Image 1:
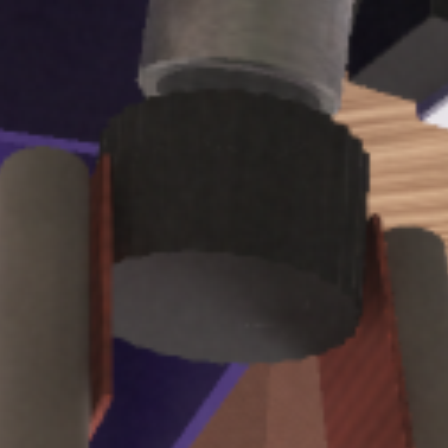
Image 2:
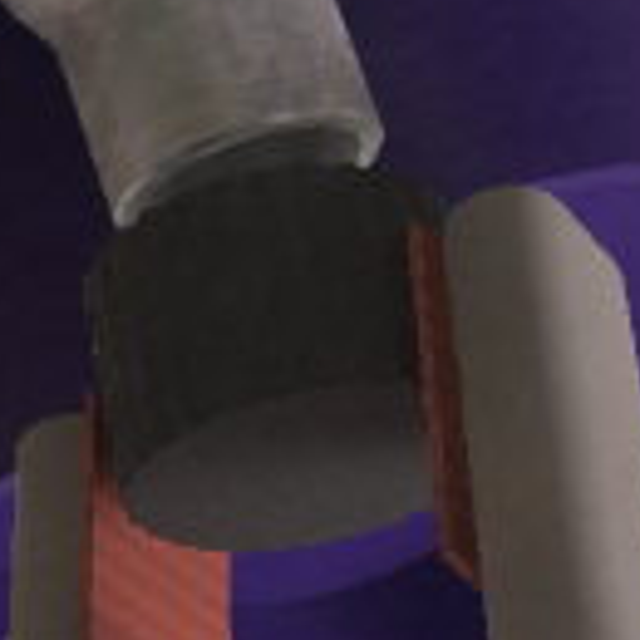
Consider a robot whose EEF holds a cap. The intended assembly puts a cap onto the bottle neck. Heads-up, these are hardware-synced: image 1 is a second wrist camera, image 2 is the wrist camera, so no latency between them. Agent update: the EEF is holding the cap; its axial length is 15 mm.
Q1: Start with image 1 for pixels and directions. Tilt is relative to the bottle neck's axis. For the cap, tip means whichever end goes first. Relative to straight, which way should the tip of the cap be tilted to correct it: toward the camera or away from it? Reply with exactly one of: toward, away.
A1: toward

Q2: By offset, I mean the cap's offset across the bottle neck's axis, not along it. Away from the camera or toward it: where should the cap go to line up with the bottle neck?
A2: Away from it

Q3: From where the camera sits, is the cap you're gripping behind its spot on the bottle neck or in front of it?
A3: In front

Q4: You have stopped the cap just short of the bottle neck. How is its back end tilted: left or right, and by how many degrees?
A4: Right, 2°

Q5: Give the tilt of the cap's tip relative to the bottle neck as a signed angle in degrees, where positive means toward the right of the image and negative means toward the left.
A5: -2°

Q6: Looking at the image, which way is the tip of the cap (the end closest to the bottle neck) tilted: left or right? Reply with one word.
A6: left
